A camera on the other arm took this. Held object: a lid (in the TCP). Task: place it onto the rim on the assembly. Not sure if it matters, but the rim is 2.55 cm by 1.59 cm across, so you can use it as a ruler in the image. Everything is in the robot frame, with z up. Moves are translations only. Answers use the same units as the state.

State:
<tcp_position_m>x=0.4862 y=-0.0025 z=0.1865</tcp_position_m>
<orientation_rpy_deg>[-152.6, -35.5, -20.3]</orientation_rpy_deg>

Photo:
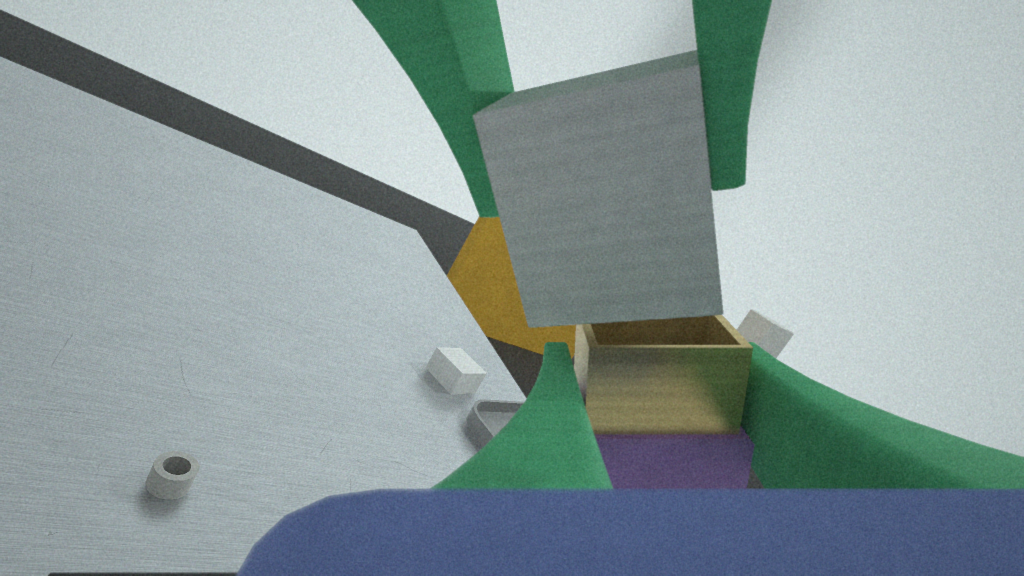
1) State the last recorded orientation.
[-152.6, -35.5, -20.3]
